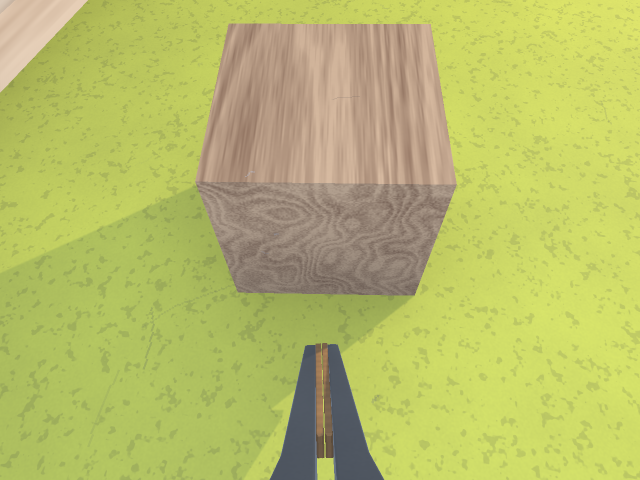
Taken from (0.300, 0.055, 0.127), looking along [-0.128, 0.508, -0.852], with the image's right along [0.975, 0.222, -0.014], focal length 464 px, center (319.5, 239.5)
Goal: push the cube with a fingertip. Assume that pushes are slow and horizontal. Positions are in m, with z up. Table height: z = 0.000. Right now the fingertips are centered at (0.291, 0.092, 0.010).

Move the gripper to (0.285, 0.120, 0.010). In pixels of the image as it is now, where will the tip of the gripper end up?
(322, 255)

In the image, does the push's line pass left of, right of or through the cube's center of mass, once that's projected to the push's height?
Through it

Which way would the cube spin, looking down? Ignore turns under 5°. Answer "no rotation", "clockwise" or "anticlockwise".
no rotation

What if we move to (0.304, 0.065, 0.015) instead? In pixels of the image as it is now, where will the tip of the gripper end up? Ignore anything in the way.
(355, 476)

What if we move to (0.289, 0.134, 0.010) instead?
(344, 218)
